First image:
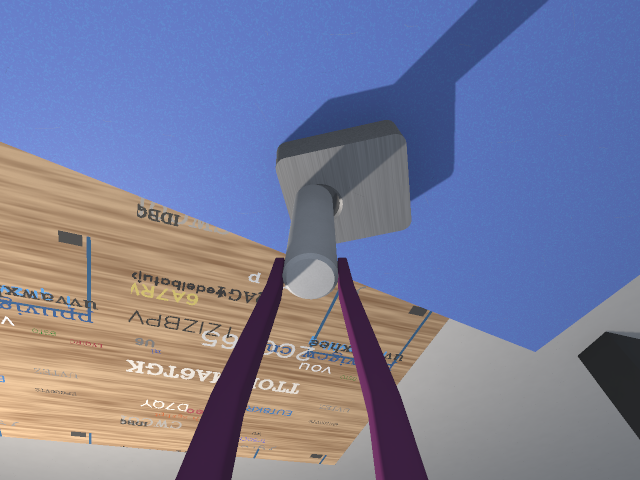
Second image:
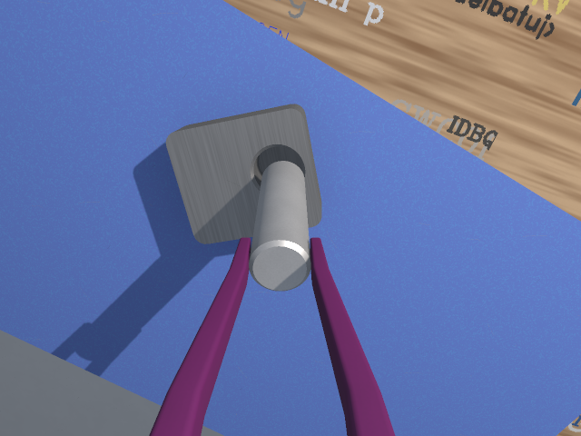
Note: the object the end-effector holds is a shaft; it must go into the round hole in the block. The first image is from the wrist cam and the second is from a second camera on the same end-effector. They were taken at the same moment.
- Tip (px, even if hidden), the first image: (313, 201)
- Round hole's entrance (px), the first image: (318, 205)
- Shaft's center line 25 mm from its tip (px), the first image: (312, 215)
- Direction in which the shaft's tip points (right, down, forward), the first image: [0.00, -0.48, 0.88]
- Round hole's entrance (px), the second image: (277, 171)
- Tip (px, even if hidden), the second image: (283, 179)
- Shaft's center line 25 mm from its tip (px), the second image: (282, 196)
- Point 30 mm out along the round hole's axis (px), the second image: (272, 184)
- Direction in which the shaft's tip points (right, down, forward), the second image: [0.00, -0.48, 0.88]
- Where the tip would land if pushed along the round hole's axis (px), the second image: (283, 179)
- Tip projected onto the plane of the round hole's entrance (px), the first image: (313, 200)
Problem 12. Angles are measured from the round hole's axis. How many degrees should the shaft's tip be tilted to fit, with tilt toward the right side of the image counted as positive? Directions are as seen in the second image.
6°
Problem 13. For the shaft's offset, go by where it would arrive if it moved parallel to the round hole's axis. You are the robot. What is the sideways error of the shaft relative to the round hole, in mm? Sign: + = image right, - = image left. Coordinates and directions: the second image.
+5.2 mm
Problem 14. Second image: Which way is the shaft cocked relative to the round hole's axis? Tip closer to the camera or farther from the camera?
Closer
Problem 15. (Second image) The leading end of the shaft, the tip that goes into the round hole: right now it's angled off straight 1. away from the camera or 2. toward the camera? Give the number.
2
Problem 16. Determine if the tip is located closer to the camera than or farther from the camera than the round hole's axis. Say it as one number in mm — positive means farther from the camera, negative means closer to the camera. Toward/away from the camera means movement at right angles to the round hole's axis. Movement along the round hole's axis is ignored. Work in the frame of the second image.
3.4
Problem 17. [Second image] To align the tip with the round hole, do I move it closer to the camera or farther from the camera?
Closer
